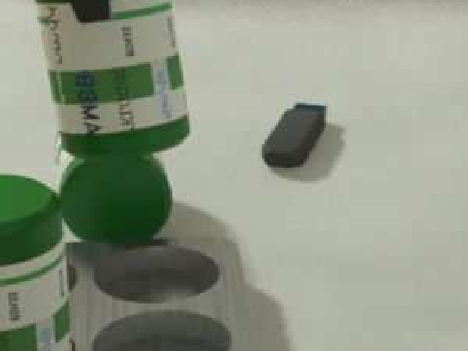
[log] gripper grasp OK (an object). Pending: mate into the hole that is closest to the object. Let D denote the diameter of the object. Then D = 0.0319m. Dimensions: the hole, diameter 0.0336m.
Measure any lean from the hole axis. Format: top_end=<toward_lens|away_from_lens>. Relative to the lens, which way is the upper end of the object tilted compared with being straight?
top_end=away_from_lens

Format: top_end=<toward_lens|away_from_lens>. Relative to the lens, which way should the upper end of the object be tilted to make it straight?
top_end=toward_lens

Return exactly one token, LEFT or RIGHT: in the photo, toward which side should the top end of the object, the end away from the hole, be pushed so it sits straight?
RIGHT

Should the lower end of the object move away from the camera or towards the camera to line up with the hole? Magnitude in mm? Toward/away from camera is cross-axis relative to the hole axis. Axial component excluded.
5.0 mm away

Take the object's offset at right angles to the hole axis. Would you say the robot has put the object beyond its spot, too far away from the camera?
No
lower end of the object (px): (128, 146)
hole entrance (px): (157, 273)
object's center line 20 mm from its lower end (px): (115, 69)
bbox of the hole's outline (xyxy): [93, 246, 220, 303]
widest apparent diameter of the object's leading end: 113 px
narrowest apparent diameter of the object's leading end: 22 px
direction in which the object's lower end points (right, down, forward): [0.08, 0.96, 0.28]
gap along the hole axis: 39.4 mm
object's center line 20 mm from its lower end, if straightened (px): (125, 72)
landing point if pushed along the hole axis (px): (134, 283)
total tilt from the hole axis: 12 degrees
